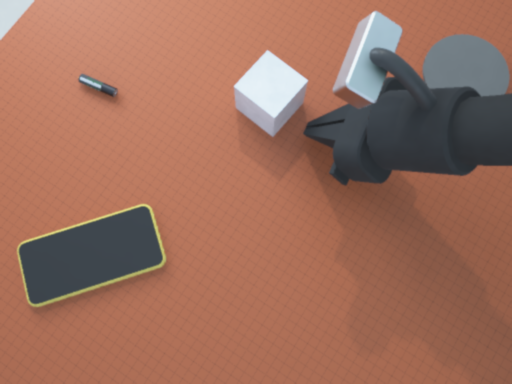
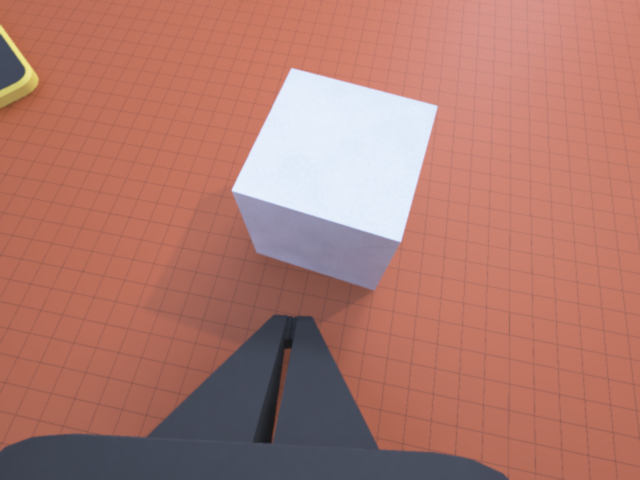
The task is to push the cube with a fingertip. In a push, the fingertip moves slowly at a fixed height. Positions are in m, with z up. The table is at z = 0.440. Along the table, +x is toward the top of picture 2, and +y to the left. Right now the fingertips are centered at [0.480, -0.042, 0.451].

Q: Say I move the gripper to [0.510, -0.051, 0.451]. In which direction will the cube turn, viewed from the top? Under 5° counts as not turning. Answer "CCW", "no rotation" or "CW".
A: no rotation

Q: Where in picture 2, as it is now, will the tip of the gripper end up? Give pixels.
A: [318, 244]

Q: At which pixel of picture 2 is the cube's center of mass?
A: [336, 188]
